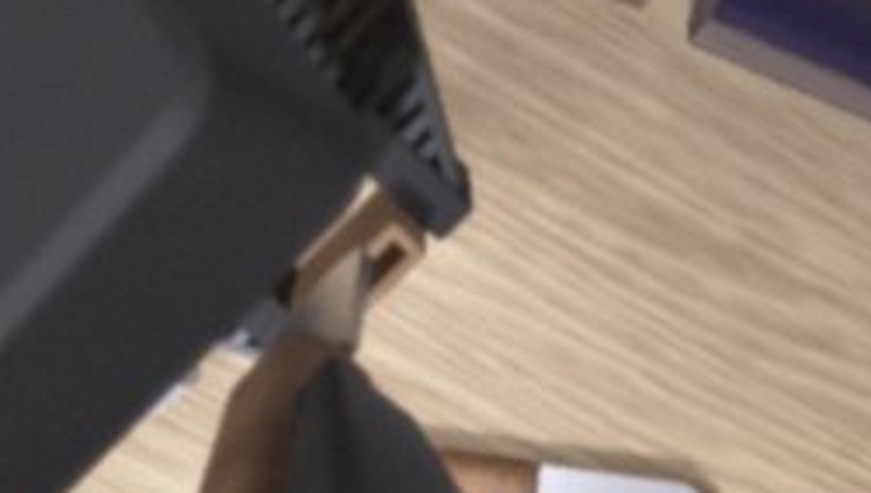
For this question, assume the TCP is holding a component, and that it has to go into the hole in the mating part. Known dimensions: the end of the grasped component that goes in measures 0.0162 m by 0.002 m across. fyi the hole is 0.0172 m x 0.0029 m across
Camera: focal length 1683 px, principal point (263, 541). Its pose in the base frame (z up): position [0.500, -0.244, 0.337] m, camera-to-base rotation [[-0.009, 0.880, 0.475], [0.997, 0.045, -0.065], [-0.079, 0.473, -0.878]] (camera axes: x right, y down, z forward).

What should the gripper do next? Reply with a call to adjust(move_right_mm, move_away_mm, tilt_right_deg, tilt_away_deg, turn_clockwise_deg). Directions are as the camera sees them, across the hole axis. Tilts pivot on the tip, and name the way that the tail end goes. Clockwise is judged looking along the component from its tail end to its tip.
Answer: adjust(3.7, 2.8, 1, 0, 3)
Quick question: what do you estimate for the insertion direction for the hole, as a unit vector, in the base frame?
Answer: [0.01, 0.01, -1.00]
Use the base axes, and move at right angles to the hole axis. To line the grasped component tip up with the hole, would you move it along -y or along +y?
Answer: +y
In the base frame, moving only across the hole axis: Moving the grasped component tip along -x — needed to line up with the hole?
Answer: no
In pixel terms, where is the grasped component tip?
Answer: (327, 279)
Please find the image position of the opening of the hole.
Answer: (355, 292)
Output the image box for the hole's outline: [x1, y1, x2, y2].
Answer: [301, 239, 409, 344]
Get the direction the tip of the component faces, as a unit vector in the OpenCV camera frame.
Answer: [0.10, -0.45, 0.89]
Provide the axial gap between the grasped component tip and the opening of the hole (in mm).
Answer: 5
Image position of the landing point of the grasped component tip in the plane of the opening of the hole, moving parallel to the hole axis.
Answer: (329, 267)
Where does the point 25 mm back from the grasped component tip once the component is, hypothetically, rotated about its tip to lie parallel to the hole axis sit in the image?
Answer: (315, 349)
